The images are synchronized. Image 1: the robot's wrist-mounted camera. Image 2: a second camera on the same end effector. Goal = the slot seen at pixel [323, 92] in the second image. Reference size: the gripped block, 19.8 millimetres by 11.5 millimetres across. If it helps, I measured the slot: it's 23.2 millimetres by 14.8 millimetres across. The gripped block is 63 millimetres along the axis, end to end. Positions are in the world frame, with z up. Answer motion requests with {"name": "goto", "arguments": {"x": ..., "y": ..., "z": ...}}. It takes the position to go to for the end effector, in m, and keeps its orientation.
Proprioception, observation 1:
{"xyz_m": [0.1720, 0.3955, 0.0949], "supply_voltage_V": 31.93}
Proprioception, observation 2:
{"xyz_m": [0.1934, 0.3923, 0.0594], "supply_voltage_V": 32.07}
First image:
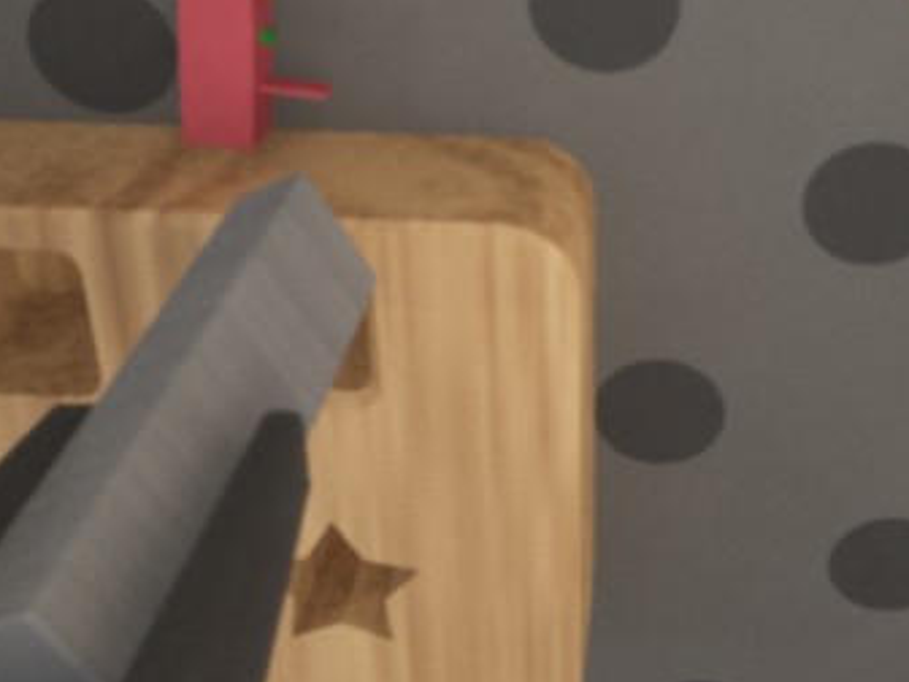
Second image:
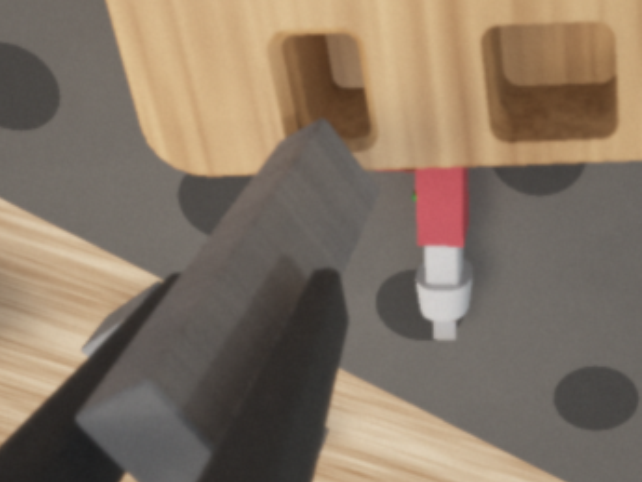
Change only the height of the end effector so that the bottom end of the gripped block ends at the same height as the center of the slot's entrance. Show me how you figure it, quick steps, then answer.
Now at [0.1934, 0.3923, 0.0594]
Move by [0.0000, 0.0000, -0.0006]
x: 0.1934 + 0.0000 = 0.1934
y: 0.3923 + 0.0000 = 0.3923
z: 0.0594 - 0.0006 = 0.0588
=> {"name": "goto", "arguments": {"x": 0.1934, "y": 0.3923, "z": 0.0588}}
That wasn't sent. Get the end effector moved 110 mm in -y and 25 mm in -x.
{"name": "goto", "arguments": {"x": 0.1684, "y": 0.2823, "z": 0.0594}}
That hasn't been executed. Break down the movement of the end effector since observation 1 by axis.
[0.0214, -0.0032, -0.0355]
